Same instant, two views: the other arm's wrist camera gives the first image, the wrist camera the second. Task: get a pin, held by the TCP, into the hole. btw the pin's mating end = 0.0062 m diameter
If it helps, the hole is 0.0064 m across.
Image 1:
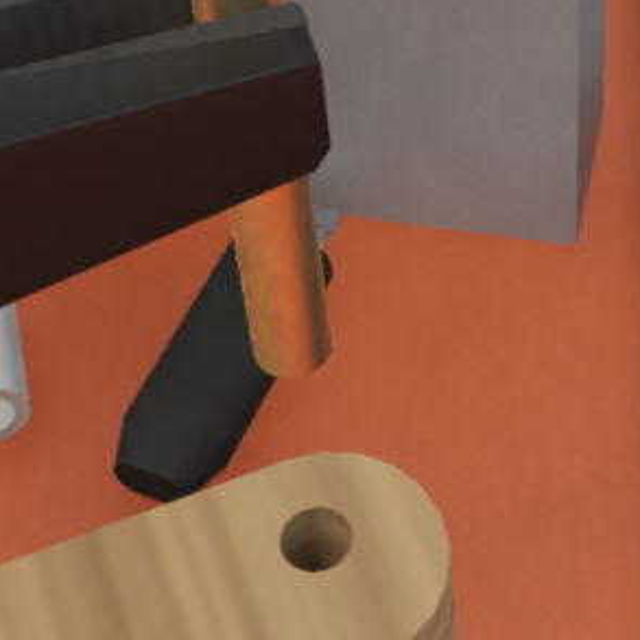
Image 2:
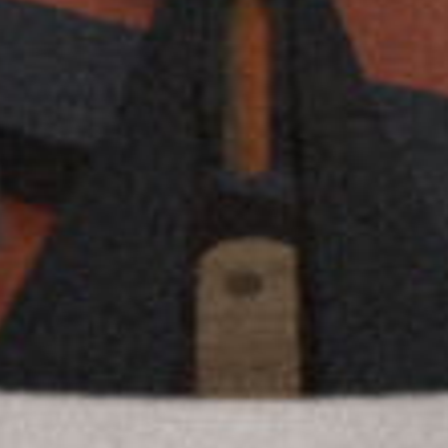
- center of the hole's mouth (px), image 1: (316, 539)
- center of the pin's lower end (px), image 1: (293, 346)
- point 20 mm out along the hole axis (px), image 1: (295, 407)
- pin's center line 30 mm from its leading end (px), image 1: (250, 73)
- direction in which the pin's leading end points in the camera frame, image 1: [0.04, 0.74, 0.67]
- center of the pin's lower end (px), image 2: (246, 162)
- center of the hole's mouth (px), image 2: (243, 284)
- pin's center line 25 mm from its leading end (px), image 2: (246, 30)
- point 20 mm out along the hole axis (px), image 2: (247, 199)
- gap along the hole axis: 28 mm
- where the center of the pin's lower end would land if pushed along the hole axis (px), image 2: (240, 281)
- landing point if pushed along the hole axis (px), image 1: (321, 534)

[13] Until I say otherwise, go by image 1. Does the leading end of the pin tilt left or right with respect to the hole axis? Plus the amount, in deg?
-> right, 0.2°

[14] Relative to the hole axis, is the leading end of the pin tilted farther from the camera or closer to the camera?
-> closer

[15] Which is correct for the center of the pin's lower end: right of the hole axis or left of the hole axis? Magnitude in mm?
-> right, 1 mm
